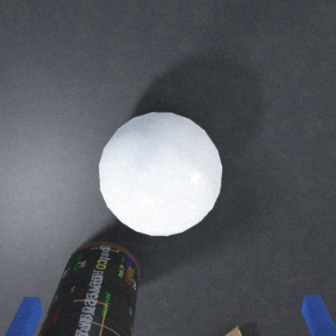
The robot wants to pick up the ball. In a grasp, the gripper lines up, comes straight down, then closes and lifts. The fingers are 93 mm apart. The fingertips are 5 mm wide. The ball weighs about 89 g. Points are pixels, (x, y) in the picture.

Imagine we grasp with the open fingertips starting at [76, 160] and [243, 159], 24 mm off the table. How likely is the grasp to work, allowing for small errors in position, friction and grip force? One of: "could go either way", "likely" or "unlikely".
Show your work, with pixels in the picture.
Way in: clear.
The fingers overlap it by 42 mm from their tips.
Width at the pads: 65 mm
Once gripped, the pads press on it head-on.
Weight: about 89 g
Center of mass: [160, 174], 5 mm horizontally from the middle of where it's gripped
The pads can hold that.
Answer: likely
